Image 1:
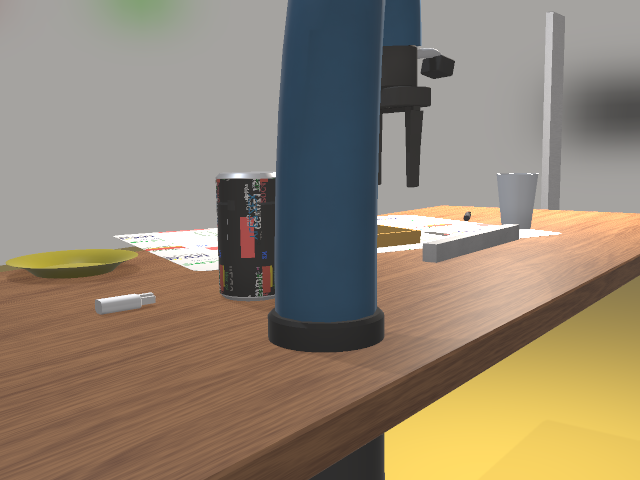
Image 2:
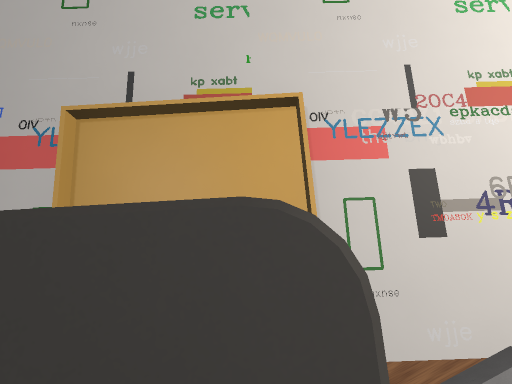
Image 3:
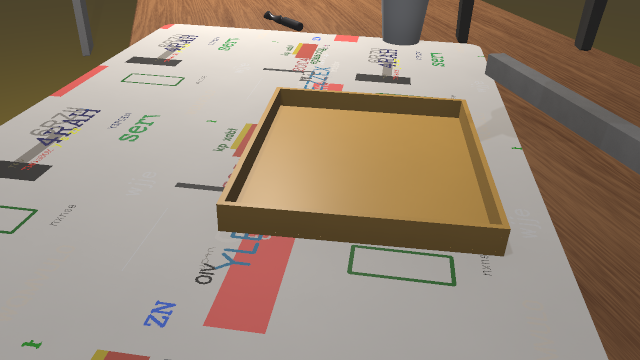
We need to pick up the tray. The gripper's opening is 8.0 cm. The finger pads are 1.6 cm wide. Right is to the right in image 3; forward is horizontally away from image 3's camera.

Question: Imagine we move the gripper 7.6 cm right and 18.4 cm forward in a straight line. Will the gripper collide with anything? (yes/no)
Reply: no
